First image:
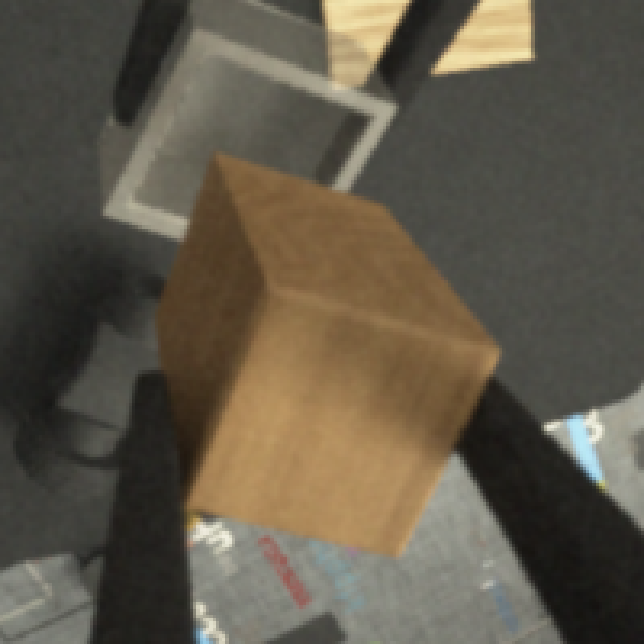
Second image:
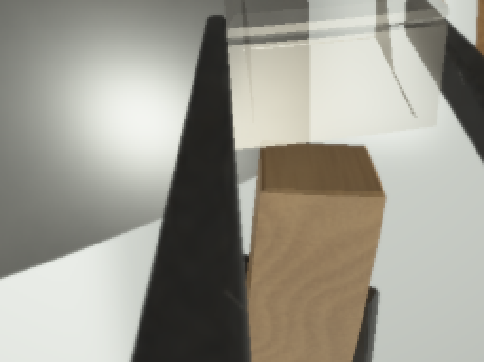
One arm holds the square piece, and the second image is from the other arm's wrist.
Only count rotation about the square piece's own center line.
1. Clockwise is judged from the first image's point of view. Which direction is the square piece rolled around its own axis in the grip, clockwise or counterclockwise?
clockwise

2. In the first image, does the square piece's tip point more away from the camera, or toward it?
away
